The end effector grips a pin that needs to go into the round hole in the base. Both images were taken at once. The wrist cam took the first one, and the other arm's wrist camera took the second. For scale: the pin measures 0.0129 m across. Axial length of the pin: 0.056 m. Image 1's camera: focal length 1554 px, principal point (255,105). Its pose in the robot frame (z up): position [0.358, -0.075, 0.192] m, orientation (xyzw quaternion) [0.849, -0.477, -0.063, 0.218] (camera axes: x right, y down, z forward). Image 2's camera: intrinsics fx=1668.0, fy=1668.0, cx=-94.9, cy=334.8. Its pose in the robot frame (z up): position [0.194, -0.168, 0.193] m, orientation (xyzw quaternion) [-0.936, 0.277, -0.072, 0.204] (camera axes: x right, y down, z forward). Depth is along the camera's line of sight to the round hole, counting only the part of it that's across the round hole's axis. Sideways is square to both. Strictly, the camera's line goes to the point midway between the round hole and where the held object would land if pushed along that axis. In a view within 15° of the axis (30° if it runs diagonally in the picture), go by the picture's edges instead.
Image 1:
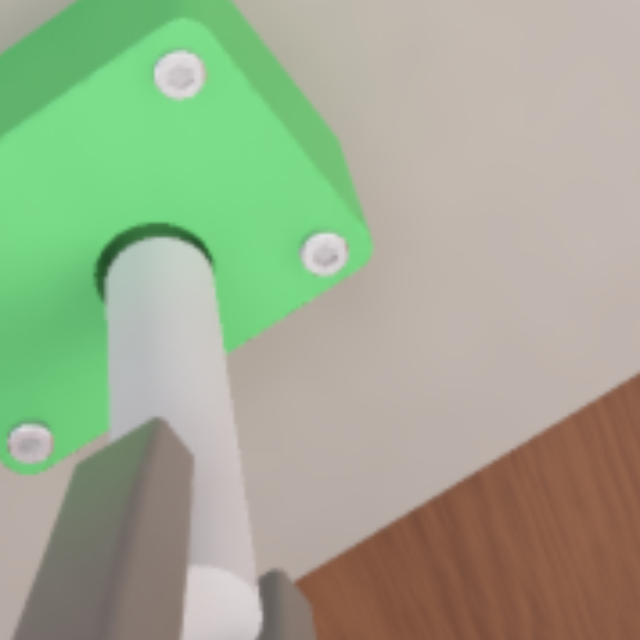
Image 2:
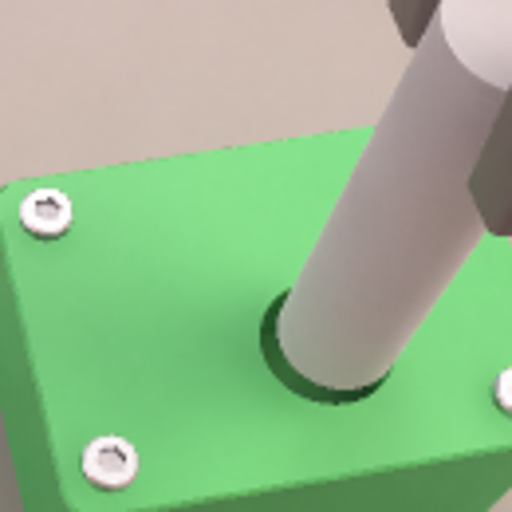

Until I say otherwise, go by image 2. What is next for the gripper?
It's lined up and straight, so push it straight in.
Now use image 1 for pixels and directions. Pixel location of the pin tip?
(159,284)
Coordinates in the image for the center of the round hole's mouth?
(154,275)
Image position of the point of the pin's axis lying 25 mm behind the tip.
(170,410)
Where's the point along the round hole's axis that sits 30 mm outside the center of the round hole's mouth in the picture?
(167,427)
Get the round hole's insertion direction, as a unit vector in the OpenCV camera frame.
[-0.10, -0.43, 0.90]
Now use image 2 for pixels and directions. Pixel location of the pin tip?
(337,333)
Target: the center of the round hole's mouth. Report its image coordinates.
(327,342)
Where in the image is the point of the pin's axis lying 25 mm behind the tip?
(407,220)
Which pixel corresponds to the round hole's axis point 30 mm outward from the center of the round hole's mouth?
(409,204)
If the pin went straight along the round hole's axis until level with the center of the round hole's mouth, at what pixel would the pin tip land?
(332,342)
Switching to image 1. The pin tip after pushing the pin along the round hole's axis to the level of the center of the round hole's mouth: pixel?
(159,273)
